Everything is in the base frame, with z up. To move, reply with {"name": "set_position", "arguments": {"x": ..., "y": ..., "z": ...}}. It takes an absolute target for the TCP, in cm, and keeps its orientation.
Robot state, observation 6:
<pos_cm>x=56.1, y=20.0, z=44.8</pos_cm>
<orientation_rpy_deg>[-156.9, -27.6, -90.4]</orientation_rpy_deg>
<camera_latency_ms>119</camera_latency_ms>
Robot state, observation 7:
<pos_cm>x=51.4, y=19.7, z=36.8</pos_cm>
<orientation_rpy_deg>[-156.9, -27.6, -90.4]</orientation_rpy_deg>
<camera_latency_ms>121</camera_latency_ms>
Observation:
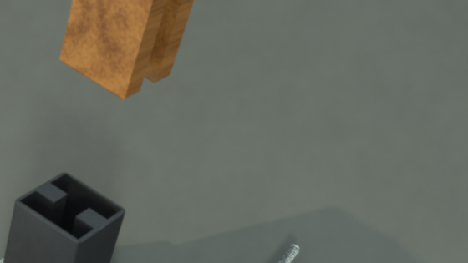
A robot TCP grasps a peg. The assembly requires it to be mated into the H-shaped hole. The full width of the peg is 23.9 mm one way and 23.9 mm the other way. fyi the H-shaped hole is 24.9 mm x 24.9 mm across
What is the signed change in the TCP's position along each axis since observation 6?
x=-4.7, y=-0.3, z=-8.0
